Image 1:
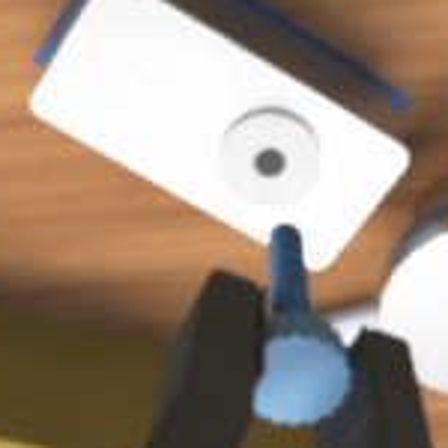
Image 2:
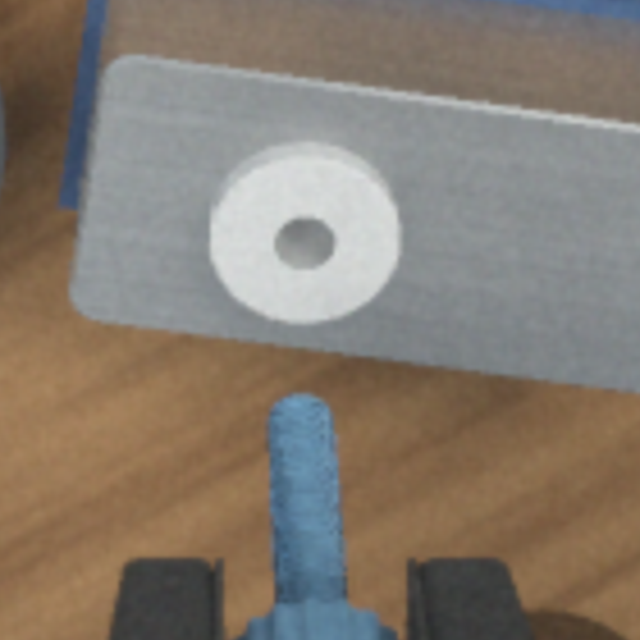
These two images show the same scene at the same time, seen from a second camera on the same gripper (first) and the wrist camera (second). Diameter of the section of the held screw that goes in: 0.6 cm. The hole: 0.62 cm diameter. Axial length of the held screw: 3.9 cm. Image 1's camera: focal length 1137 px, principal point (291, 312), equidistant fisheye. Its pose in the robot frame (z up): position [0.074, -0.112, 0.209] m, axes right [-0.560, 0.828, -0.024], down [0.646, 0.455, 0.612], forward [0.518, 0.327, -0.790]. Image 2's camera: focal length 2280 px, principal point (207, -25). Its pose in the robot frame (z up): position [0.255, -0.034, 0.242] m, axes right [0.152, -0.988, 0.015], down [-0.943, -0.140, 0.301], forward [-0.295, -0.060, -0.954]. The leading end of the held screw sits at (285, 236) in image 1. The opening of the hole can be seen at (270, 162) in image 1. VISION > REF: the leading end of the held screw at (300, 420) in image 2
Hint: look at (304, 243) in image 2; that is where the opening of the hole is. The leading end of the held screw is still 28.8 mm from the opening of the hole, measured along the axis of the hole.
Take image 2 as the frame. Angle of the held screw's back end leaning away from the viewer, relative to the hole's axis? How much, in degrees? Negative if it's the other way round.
0
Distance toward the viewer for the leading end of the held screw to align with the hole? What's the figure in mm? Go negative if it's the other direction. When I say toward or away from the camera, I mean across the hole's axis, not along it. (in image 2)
+1
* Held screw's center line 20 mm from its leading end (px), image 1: (290, 303)
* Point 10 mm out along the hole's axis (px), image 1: (271, 187)
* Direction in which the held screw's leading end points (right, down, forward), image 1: [-0.04, -0.54, 0.84]
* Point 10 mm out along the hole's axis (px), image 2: (308, 296)
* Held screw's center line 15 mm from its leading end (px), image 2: (306, 525)
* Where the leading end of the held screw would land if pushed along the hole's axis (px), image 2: (290, 254)
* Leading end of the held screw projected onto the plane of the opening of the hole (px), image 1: (280, 160)
